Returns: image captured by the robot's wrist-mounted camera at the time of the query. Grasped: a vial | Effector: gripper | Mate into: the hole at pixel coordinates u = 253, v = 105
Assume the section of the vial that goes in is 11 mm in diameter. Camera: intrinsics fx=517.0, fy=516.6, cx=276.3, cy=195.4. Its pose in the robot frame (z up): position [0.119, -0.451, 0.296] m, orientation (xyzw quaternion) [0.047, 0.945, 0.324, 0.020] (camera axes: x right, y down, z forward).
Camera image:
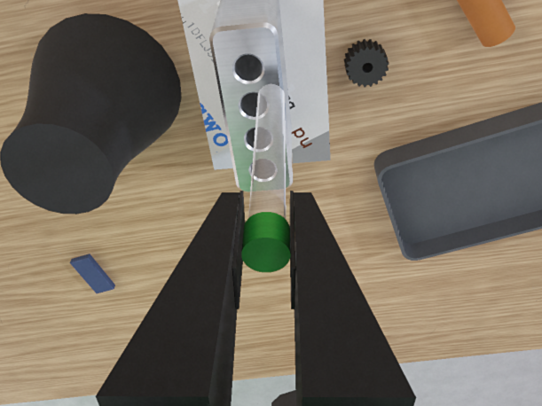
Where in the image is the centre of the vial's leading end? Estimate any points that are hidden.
(271,95)
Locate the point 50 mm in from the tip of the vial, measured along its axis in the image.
(269,163)
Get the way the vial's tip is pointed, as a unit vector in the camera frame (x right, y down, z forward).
[0.01, -0.61, 0.79]
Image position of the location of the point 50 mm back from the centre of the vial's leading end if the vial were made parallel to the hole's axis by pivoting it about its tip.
(269,163)
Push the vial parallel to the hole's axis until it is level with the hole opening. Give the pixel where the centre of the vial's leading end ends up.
(271,86)
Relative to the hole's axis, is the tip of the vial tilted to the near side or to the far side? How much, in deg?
0°
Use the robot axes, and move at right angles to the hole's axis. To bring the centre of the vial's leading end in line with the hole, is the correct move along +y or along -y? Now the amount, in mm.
+y, 8.6 mm
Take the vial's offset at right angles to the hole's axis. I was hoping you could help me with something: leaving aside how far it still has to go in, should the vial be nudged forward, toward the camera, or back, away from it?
back
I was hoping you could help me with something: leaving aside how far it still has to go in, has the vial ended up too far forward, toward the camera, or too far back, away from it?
forward
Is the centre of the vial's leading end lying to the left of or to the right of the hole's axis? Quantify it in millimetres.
Right, 7.2 mm
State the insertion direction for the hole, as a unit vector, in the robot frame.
[0.00, 0.00, -1.00]
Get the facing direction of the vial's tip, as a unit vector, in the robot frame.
[0.00, 0.00, -1.00]
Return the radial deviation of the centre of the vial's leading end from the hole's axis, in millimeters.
12.3 mm
